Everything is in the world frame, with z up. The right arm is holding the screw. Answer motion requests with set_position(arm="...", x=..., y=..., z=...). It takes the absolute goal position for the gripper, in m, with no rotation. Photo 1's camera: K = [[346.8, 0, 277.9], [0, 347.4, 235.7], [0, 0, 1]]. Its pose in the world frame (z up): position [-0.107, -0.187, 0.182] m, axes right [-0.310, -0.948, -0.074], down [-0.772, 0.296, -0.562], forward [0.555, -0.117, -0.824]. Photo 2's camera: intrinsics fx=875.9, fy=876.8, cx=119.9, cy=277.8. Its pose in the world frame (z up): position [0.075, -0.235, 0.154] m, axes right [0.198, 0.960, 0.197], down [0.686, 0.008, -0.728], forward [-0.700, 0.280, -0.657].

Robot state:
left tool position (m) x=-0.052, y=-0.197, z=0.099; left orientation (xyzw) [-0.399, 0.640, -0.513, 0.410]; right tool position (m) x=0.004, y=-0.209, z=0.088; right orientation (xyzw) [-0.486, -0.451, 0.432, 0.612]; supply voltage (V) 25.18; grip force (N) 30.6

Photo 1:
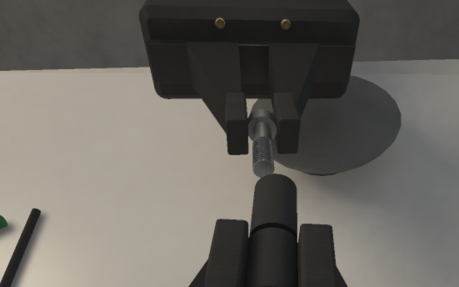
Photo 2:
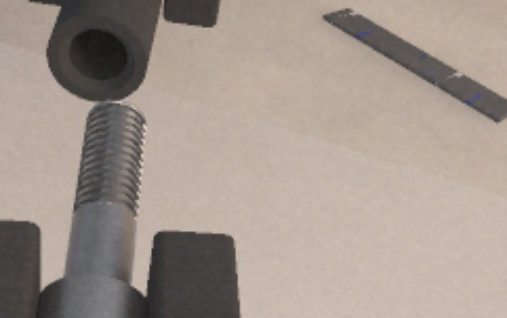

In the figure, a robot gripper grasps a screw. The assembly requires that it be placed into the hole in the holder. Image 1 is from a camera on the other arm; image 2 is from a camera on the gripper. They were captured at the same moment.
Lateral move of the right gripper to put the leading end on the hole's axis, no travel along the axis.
set_position(arm="right", x=0.002, y=-0.213, z=0.088)
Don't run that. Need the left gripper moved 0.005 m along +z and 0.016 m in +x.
set_position(arm="left", x=-0.036, y=-0.197, z=0.104)
